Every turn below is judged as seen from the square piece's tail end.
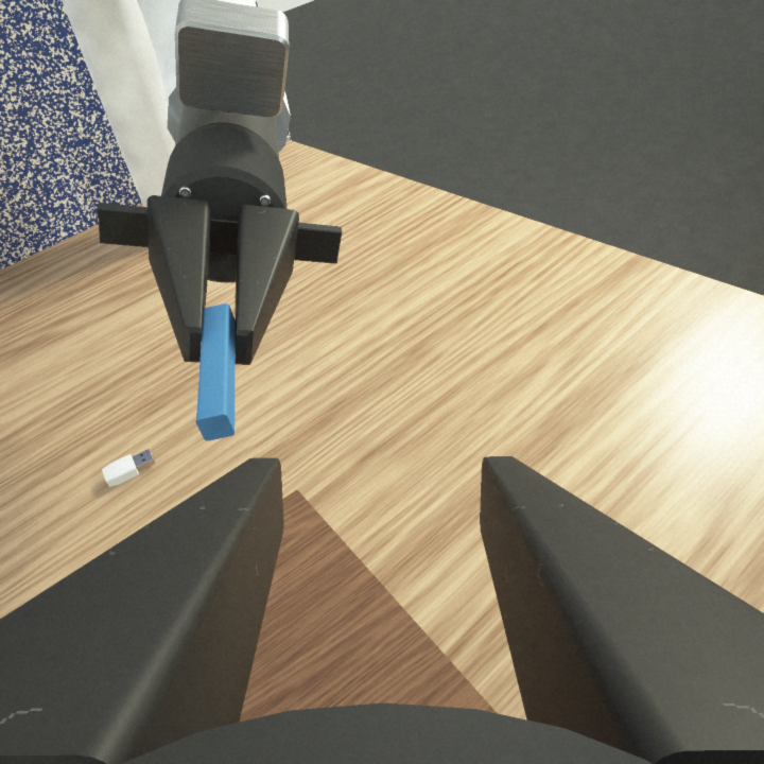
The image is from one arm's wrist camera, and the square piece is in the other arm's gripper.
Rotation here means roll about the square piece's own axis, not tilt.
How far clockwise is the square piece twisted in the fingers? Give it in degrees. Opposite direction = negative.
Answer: 19.7
